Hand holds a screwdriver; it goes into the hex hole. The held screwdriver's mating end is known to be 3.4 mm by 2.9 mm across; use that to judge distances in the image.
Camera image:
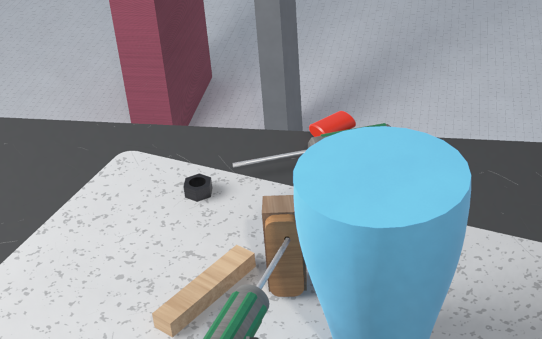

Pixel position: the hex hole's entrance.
[287, 238]

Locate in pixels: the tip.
[288, 239]

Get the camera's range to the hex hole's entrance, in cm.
54.0 cm

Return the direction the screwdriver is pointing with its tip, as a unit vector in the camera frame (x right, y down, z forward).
[0.32, -0.45, 0.83]

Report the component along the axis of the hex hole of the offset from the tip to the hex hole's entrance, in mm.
1.4 mm

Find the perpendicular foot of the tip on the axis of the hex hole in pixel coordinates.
[287, 240]

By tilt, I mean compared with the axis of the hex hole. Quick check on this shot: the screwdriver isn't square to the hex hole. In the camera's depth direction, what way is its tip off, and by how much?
Away from the camera, 6°

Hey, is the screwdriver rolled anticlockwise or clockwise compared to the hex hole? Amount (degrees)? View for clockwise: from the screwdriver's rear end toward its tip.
Unclear from this view: probably between 35° clockwise and 18° anticlockwise. A closer look or another angle would help.

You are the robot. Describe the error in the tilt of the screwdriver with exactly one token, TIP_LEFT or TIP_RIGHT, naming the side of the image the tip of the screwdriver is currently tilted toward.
TIP_RIGHT

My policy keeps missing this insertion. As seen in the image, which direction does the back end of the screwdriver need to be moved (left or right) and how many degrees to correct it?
Right, 18 degrees

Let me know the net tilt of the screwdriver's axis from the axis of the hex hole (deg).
19°
